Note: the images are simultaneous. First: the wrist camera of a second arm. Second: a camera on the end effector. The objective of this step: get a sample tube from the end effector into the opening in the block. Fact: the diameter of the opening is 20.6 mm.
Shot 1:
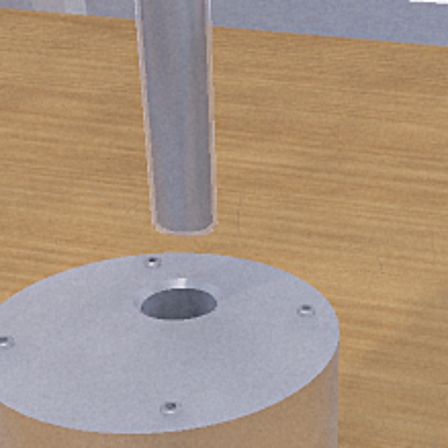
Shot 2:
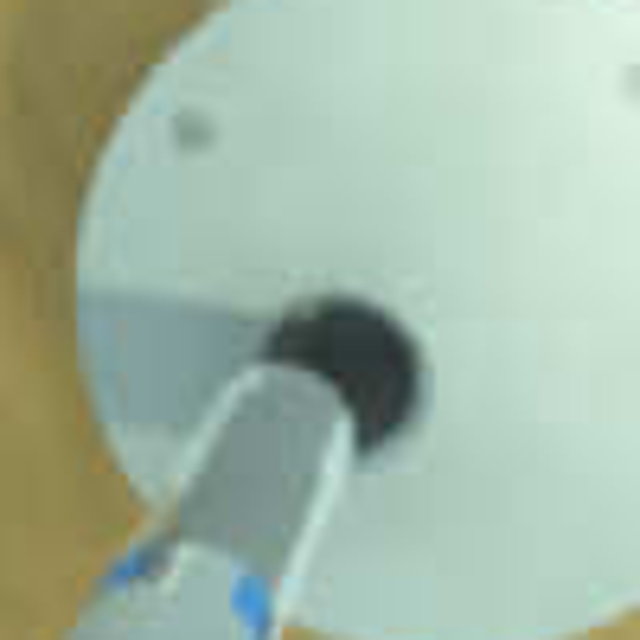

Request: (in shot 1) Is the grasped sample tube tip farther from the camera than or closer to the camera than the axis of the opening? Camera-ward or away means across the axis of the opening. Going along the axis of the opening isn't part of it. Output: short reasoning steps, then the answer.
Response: Shot 1: tip at (185, 226), opening at (178, 298)
Shot 2: tip at (282, 431), opening at (335, 386)
Let g be the gap along the axis, d the offset away from shot 1's camera, and s the offset to the right in shot 1
s ≈ 3.8 mm
In shot 1 it looks 18.2 mm out along the axis: 0.89 g + 0.45 d = 18.2
In shot 2 it looks 6.6 mm out along the axis: 0.3 g + 0.84 d - 0.45 s = 6.6
Solving: g = 18.9 mm, d = 3.2 mm
Answer: Farther
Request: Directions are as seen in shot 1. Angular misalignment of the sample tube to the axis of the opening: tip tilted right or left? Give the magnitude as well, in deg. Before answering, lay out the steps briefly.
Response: Tip at (185, 226)
30 mm back along its center line: (178, 104)
If it were straight, that would be at (172, 105)
The difference has a component of 6.5 px right
At about 4.21 px/mm, that's 6.5 / 4.21 = 1.5 mm
Its tail end leans asin(1.5 / 30) = 3° that way, so its tip points left
Answer: Left, 3 degrees
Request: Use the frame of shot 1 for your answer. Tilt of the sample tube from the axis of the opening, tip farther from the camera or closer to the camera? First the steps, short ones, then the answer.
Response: If it were straight, the sample tube would be seen about 68° from end-on
It's seen about 71° from end-on
Its tail end leans 71 - 68 = 3° farther from the camera, so its tip points closer to the camera
Answer: Closer
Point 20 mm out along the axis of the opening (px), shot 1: (170, 227)
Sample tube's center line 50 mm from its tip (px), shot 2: (202, 592)
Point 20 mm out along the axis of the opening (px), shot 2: (325, 435)
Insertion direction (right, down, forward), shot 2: [-0.07, -0.37, 0.93]
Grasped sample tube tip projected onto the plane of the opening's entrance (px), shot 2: (295, 386)
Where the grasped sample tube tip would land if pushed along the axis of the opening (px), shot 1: (191, 292)
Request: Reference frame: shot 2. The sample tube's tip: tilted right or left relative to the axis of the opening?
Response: Right
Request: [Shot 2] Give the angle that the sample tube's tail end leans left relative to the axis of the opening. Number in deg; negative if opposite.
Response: 4
